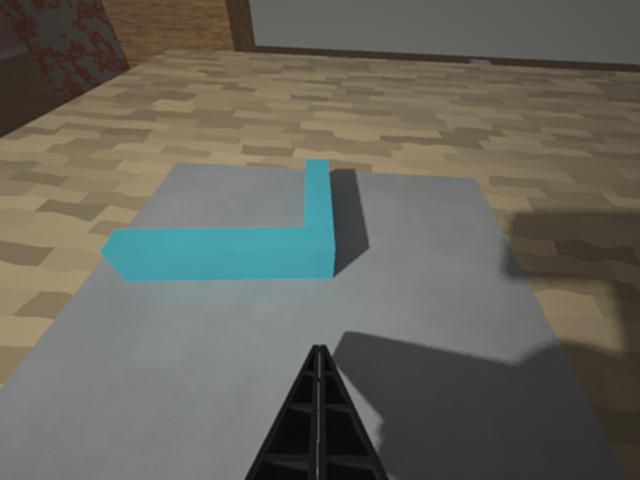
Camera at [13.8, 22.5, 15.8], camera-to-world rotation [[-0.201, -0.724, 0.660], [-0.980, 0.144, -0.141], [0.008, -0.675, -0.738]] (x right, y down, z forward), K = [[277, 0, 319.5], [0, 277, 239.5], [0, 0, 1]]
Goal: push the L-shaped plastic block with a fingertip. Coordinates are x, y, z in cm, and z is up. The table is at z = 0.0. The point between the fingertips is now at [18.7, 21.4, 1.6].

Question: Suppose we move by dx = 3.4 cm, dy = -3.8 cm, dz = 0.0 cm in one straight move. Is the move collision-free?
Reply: Yes
